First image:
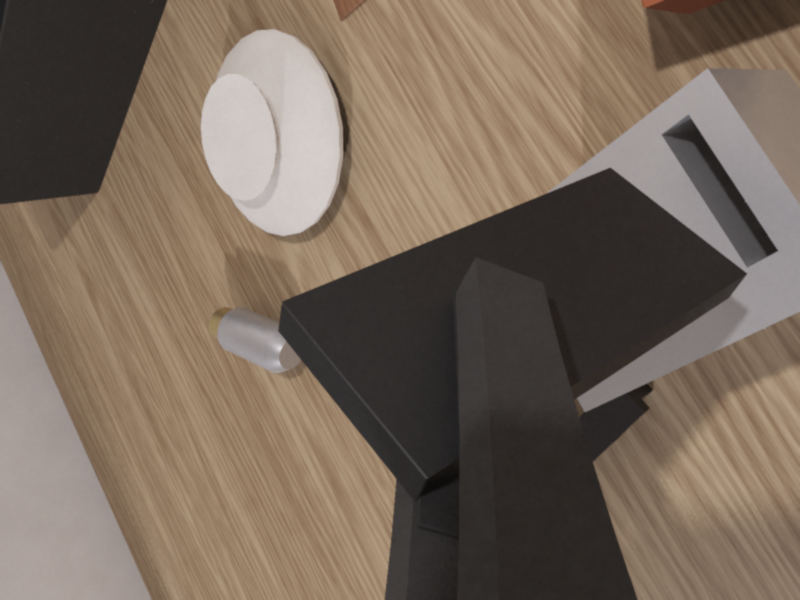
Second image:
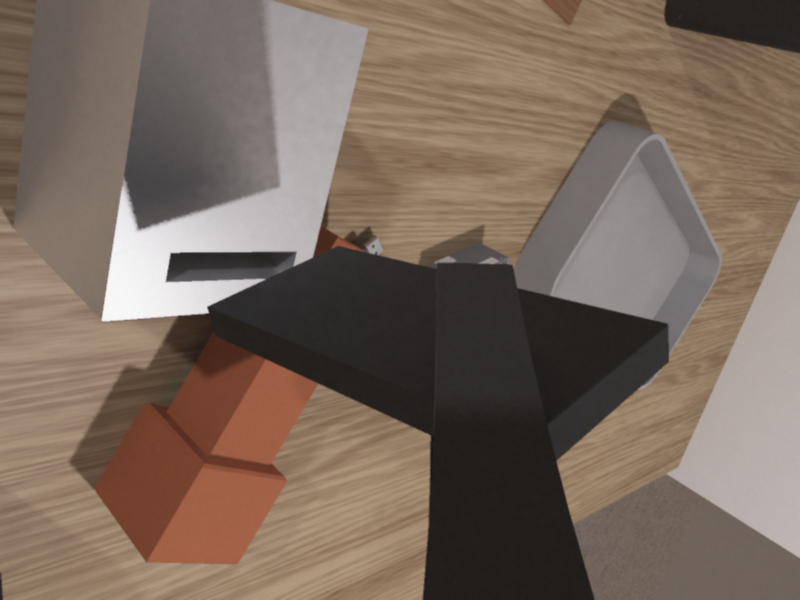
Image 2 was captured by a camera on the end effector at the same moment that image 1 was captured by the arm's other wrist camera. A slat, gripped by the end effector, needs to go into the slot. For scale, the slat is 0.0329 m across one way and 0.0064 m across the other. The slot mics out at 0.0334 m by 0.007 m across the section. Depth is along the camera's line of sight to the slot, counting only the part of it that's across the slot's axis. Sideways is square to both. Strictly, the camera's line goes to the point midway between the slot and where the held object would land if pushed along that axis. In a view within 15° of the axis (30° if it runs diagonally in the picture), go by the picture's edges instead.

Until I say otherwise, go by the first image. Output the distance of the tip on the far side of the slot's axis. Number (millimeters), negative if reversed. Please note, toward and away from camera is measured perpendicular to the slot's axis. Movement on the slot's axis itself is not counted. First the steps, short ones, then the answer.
The first image: tip at [668, 230], slot at [717, 190]
The second image: tip at [279, 288], slot at [235, 266]
Let g be the gap along the axis, d the offset away from the first image's camera, and s the offset downward in the first image
s ≈ 4.3 mm
In the first image it looks 10.2 mm out along the axis: 0.35 g + 0.94 d - 0.03 s = 10.2
In the second image it looks 9.8 mm out along the axis: 0.64 g - 0.22 d - 0.73 s = 9.8
Solving: g = 21.3 mm, d = 3.1 mm
=> 3.1
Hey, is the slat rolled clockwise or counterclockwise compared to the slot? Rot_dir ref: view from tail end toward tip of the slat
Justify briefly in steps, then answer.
Across its tip, its midline runs from [604, 179] to [738, 285]
Matched to the slot, that would run from [621, 158] to [716, 303]
So it's rolled about 21° counterclockwise
=> counterclockwise
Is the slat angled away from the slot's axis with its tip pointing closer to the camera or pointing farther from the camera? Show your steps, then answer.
Tip at [668, 230]
50 mm back along its center line: [482, 326]
If it were straight, that would be at [522, 281]
The difference has a component of 57.2 px farther from the camera
At about 5.41 px/mm, that's 57.2 / 5.41 = 10.6 mm
Its tail end leans asin(10.6 / 50) = 12° that way, so its tip points closer to the camera
=> closer
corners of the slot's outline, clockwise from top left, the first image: [661, 134], [688, 114], [778, 251], [747, 267]
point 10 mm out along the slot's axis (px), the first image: [699, 196]
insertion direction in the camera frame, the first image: [0.67, -0.21, 0.71]
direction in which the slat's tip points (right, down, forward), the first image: [0.77, -0.35, 0.54]
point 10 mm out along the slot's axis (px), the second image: [259, 283]
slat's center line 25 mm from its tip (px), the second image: [357, 314]
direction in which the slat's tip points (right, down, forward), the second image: [-0.68, -0.20, 0.70]
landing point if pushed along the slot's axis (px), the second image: [225, 249]
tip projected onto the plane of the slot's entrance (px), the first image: [709, 215]
